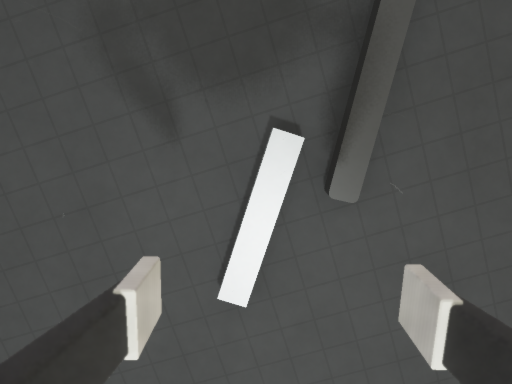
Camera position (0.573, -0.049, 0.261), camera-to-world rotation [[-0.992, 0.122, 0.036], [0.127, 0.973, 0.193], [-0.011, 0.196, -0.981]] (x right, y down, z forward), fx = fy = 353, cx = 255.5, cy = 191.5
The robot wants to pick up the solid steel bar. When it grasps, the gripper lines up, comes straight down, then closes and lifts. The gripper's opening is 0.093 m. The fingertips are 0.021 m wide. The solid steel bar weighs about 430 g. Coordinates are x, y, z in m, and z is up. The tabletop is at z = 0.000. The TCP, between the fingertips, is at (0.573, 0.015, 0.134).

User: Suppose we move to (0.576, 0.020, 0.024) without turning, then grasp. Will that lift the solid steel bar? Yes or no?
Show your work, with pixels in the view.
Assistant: Open fingertips: (201, 220) and (334, 224)
Their height above the table: 0.024 m
Way in: clear.
Between the pads: nothing. They close 0.005 m short of it.
Answer: No

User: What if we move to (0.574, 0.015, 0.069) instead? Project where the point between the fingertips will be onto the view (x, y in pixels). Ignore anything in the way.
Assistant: (272, 236)

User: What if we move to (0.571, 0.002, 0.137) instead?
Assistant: (283, 260)

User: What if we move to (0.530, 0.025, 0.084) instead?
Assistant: (357, 252)

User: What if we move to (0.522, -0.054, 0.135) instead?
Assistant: (406, 86)

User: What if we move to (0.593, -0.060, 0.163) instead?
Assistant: (179, 89)

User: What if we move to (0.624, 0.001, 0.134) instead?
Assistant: (145, 270)

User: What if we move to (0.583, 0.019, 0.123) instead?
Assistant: (256, 287)

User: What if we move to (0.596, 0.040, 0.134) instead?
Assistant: (230, 351)
